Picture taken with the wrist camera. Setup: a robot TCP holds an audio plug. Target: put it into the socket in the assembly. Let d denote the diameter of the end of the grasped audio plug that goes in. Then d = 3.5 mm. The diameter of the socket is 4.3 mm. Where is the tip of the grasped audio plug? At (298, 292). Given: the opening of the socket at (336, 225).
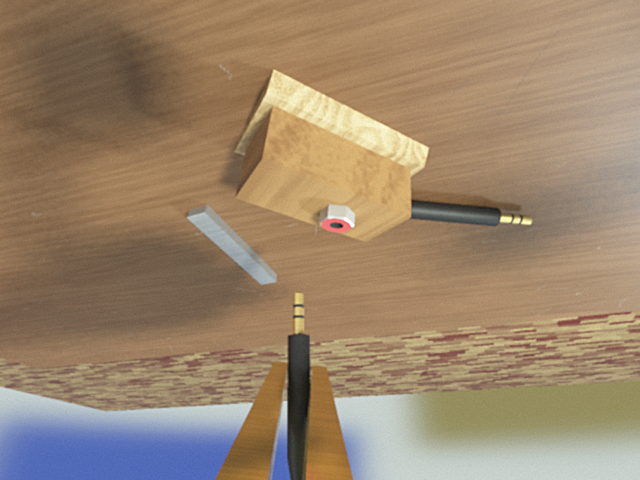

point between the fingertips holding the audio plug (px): (299, 368)
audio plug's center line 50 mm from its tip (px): (299, 467)
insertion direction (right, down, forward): [0.10, -0.90, 0.41]
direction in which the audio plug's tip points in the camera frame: [-0.03, -0.92, 0.40]
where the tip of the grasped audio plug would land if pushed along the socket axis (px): (303, 250)
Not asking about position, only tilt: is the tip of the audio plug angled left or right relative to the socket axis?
left
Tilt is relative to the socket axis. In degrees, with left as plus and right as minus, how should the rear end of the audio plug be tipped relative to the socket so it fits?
+8°
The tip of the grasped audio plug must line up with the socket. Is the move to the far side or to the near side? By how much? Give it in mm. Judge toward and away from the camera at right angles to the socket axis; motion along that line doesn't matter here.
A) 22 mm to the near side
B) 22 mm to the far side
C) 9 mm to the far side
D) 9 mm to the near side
A
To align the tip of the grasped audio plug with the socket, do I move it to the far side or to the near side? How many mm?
near side, 22 mm
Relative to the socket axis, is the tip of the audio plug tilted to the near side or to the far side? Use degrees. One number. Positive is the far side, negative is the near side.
-1
